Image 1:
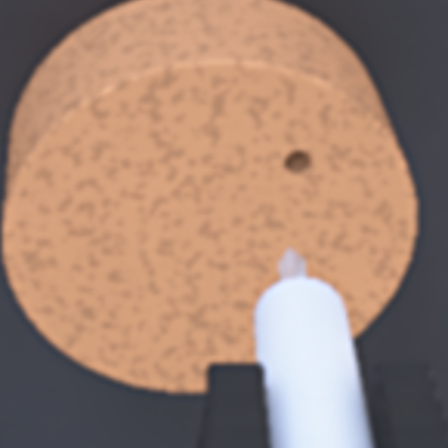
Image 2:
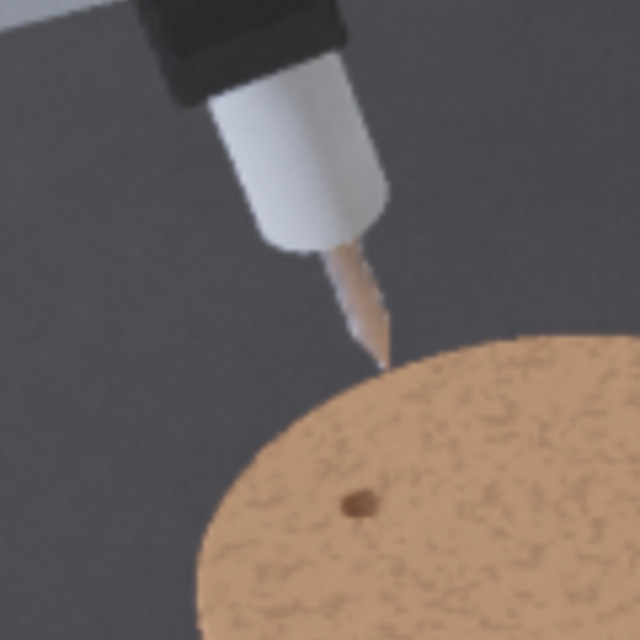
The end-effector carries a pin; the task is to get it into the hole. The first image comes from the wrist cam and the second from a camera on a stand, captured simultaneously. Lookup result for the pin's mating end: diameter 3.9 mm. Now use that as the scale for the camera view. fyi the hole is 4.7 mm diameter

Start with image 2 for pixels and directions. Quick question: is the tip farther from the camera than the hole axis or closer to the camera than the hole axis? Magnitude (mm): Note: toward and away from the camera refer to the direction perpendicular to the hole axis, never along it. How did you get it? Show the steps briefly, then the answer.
Image 2: tip at (387, 367), hole at (361, 504)
Image 1: tip at (289, 248), hole at (297, 161)
Let g be the gap along the axis, d the offset away from image 2's camera, and s the offset to the right in image 2
s ≈ 4.2 mm
In image 2 it looks 13.3 mm out along the axis: 0.78 g + 0.62 d = 13.3
In image 1 it looks -4.8 mm across the axis (right is positive): 0.9 d - 0.44 s = -4.8
Solving: g = 19.7 mm, d = -3.3 mm
Answer: 3.3 mm closer
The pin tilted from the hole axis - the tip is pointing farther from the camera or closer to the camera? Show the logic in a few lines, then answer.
If it were straight, the pin would be seen about 53° from end-on
It's seen about 47° from end-on
Its tail end leans 53 - 47 = 6° closer to the camera, so its tip points farther from the camera
Answer: Farther
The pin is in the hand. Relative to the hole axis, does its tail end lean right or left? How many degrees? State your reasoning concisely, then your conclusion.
Tip at (387, 367)
30 mm back along its center line: (303, 154)
If it were straight, that would be at (358, 120)
The difference has a component of 59.0 px left
At about 10.49 px/mm, that's 59.0 / 10.49 = 5.6 mm
Its tail end leans asin(5.6 / 30) = 11° that way, so its tip points right
Answer: 11 deg left
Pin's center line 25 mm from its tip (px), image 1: (300, 324)
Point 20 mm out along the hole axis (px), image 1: (316, 230)
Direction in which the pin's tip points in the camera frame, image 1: [0.00, -0.58, 0.81]
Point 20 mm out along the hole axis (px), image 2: (342, 351)
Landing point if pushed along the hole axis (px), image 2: (404, 519)
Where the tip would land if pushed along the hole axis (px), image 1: (273, 180)
